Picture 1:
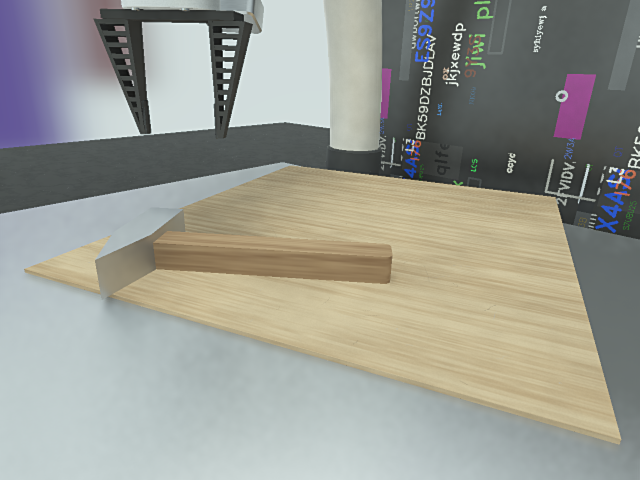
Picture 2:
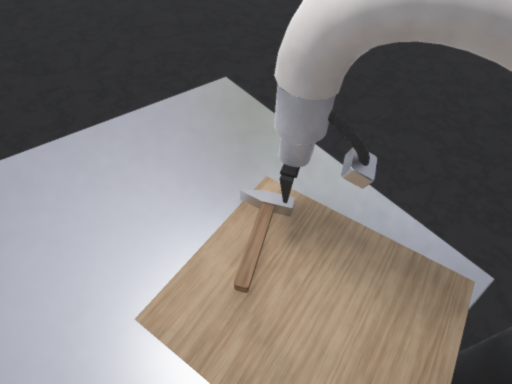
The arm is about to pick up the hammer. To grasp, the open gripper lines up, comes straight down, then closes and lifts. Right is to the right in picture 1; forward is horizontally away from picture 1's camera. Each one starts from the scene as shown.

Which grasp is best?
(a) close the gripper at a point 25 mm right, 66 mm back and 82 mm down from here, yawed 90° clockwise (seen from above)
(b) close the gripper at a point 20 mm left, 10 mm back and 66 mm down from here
(b)

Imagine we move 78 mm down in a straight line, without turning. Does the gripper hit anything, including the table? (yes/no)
yes

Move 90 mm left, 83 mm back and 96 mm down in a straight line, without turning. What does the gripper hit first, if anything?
The hammer
